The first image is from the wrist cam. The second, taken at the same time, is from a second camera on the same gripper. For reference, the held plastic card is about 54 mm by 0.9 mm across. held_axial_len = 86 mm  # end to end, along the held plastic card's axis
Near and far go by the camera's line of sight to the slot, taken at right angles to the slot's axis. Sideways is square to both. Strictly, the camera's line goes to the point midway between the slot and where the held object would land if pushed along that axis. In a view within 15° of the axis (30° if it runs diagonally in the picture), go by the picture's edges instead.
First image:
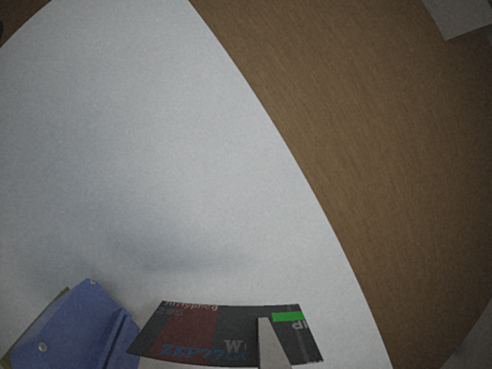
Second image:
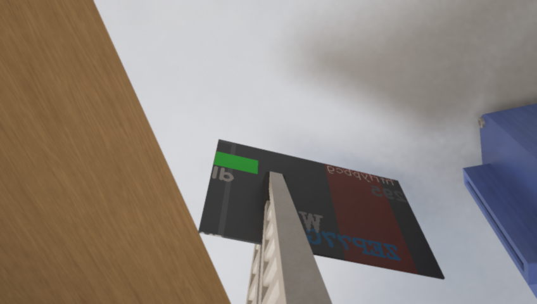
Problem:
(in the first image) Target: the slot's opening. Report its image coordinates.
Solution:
(115, 340)
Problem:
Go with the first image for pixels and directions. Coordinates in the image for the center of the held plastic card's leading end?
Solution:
(146, 322)
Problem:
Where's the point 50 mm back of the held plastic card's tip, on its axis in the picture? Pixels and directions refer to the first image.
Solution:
(239, 331)
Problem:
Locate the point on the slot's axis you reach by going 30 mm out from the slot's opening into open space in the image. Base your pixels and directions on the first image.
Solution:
(151, 321)
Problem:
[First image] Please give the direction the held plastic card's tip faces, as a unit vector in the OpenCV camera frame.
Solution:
[-1.00, 0.00, 0.00]
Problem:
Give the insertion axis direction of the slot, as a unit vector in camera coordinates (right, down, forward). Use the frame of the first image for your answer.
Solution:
[-0.82, 0.56, -0.11]
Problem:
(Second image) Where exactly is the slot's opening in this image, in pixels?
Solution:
(489, 215)
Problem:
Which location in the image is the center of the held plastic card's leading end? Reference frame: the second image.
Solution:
(417, 222)
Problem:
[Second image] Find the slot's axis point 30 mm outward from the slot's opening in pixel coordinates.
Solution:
(407, 226)
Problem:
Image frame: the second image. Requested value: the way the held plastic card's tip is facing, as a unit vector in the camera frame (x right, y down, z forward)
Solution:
[0.96, 0.22, 0.15]
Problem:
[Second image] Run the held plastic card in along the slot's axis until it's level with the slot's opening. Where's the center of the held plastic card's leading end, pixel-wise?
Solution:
(487, 213)
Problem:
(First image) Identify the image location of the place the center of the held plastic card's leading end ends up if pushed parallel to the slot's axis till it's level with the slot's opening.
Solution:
(116, 338)
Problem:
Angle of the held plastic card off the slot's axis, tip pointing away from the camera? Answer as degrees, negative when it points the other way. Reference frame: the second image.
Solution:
+30
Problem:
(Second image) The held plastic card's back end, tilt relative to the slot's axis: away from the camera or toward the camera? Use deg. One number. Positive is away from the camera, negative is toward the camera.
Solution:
-30
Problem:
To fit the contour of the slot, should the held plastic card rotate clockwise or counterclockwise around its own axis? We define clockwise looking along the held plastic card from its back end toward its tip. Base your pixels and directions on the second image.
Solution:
counterclockwise
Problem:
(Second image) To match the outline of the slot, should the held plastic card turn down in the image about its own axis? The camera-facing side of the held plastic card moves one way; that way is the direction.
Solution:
no
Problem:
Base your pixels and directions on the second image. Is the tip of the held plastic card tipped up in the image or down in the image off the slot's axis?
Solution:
down
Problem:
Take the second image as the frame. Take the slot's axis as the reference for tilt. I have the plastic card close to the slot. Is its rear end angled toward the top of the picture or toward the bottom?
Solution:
Top
